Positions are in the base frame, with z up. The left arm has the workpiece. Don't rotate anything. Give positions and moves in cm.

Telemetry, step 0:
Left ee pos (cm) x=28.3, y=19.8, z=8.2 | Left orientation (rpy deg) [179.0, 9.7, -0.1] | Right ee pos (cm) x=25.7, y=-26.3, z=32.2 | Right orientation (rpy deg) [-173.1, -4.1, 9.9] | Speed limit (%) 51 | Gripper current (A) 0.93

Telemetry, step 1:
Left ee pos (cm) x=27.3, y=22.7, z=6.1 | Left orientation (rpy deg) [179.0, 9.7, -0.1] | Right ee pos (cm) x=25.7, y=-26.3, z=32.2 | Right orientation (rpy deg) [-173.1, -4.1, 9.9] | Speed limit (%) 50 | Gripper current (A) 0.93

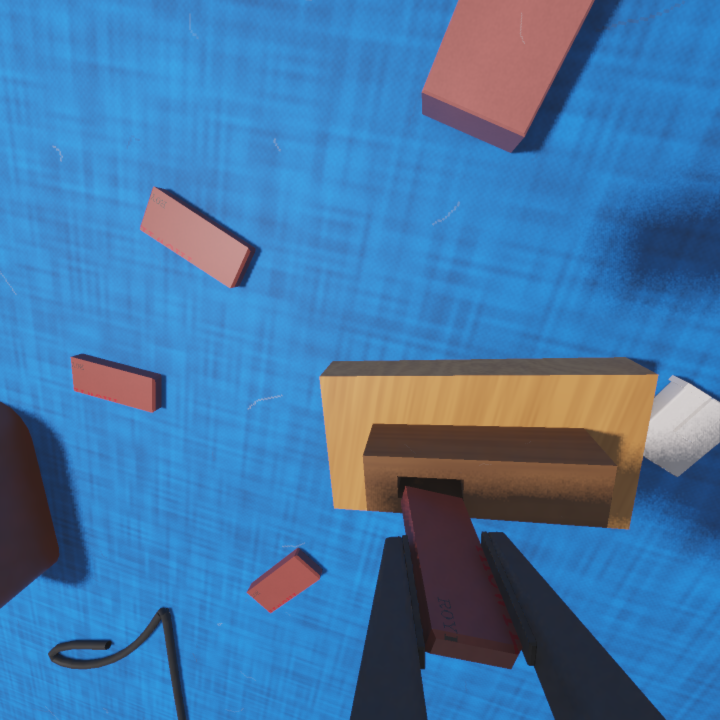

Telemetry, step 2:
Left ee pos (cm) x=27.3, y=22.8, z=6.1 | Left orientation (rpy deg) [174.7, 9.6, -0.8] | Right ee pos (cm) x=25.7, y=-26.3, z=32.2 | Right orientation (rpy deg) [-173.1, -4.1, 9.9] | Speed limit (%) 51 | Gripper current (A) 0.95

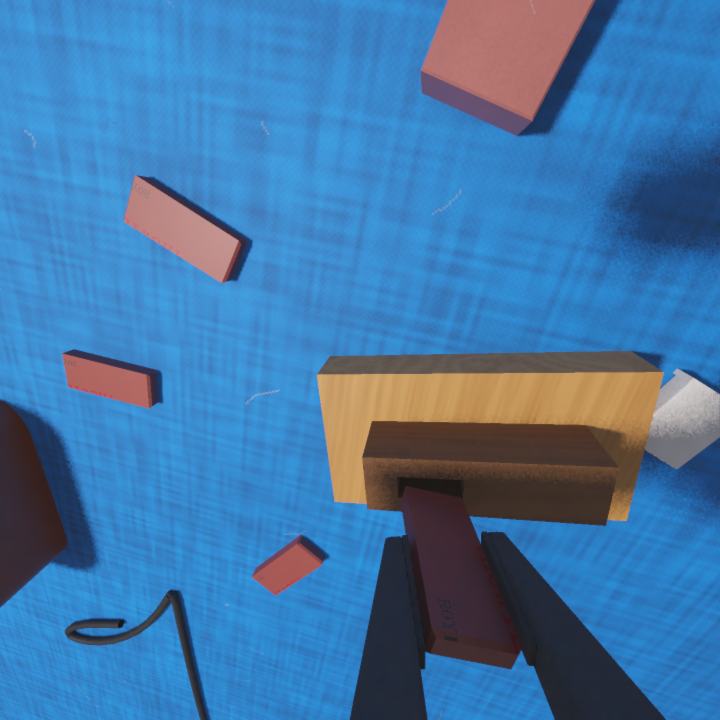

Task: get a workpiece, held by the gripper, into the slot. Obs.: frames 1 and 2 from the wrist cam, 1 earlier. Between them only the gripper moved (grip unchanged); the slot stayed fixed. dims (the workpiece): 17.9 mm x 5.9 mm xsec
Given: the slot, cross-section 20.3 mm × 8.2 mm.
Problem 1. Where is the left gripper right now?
x=27.3, y=22.8, z=6.1
